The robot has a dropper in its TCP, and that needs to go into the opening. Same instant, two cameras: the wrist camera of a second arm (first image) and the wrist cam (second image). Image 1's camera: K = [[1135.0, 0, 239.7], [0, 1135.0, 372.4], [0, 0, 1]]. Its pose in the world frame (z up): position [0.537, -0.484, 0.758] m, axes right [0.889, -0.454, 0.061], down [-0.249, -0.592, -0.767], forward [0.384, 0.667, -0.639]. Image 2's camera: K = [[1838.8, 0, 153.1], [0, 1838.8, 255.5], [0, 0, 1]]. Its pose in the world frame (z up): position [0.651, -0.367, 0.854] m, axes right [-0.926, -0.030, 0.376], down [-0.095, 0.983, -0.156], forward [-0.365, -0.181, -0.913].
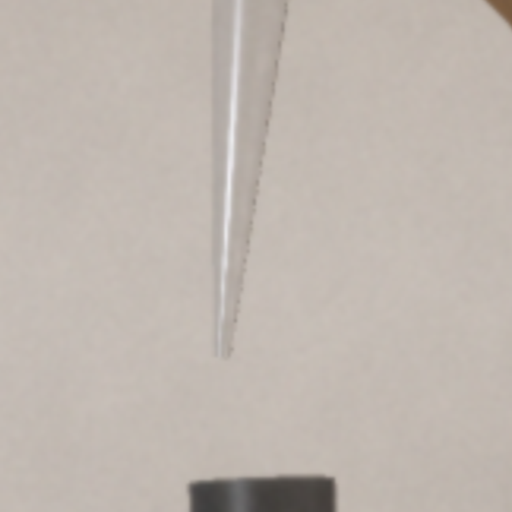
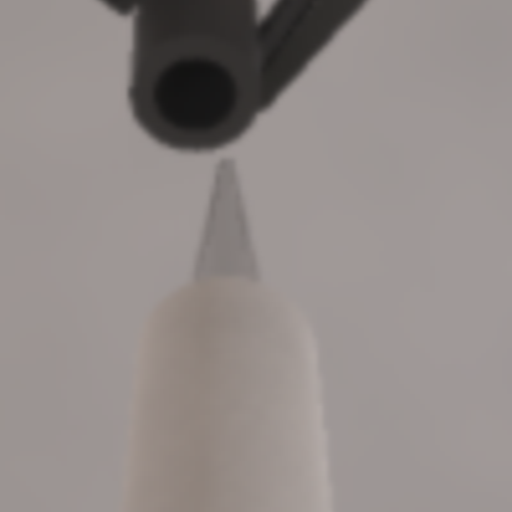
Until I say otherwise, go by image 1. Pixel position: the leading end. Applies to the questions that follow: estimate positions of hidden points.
(221, 357)
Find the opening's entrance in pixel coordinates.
(261, 480)
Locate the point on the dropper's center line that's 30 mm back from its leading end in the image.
(246, 50)
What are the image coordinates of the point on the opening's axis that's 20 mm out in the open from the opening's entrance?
(254, 277)
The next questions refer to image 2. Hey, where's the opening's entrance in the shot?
(195, 94)
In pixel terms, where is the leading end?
(226, 165)
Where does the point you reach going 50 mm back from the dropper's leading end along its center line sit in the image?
(226, 404)
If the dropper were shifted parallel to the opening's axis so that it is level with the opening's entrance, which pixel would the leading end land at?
(225, 107)
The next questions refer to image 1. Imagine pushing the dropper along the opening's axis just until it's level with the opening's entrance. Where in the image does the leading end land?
(226, 481)
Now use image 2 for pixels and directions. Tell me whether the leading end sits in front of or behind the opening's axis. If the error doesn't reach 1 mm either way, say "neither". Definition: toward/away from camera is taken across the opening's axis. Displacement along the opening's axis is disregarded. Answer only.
Behind
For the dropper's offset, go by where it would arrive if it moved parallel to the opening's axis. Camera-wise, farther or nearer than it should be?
Farther
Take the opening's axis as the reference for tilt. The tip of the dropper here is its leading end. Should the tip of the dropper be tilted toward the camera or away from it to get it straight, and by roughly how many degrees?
Toward the camera, 10°
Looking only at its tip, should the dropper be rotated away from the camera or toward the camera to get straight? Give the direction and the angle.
Toward the camera, 10°
